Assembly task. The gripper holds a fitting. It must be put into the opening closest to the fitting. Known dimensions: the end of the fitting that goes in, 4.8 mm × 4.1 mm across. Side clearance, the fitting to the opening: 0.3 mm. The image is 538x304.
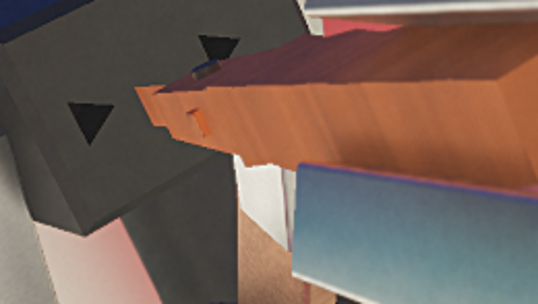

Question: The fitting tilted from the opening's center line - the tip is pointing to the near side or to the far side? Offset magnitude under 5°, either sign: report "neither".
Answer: neither
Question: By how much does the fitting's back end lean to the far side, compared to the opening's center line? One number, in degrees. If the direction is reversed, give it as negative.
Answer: -1.7
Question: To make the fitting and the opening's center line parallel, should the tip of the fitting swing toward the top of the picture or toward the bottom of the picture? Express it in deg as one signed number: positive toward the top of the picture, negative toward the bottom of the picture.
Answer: +2.1
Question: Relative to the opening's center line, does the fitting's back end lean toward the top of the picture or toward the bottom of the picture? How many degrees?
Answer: 2.1° up
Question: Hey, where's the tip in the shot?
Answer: (154, 100)
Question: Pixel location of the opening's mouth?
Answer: (90, 118)
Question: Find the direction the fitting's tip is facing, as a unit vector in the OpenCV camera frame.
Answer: [-0.58, -0.04, 0.81]
